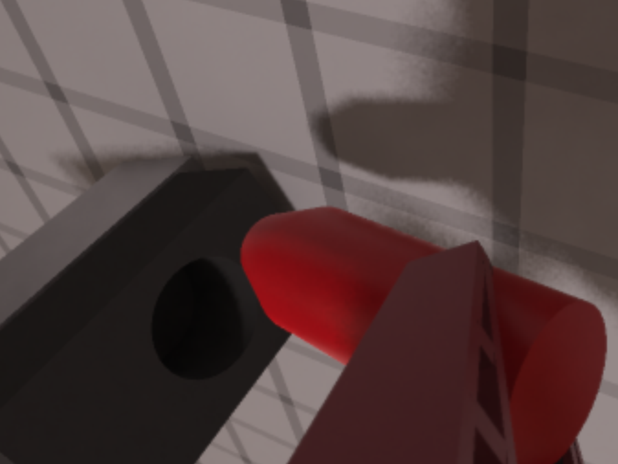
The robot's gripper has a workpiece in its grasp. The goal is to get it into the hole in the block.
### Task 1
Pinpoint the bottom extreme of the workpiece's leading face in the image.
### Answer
(262, 281)
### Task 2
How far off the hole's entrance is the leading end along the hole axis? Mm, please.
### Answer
39.6 mm
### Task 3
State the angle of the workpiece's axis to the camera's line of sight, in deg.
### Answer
38°
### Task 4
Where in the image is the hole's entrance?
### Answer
(208, 317)
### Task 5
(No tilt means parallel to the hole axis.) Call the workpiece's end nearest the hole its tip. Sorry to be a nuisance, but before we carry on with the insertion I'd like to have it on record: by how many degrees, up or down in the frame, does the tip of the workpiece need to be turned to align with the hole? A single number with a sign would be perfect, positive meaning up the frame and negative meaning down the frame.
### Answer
-15°
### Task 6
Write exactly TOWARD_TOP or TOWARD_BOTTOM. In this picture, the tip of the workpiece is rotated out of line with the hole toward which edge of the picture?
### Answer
TOWARD_TOP
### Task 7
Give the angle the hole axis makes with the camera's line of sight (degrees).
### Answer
36°
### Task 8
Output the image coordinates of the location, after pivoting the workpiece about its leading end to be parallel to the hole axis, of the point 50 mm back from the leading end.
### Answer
(465, 251)
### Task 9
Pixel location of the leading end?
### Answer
(272, 247)
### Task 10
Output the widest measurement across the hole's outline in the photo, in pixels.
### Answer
127 px
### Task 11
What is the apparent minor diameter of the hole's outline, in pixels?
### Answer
102 px
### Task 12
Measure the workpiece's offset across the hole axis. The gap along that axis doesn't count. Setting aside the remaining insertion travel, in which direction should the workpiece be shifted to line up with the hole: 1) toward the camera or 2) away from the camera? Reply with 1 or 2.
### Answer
2
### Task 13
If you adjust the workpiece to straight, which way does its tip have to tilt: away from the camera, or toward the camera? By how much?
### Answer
Toward the camera, 4 degrees
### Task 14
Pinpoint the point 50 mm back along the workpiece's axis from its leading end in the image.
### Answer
(439, 327)
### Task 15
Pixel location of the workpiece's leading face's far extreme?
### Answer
(300, 251)
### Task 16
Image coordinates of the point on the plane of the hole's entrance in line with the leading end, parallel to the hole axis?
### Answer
(163, 245)
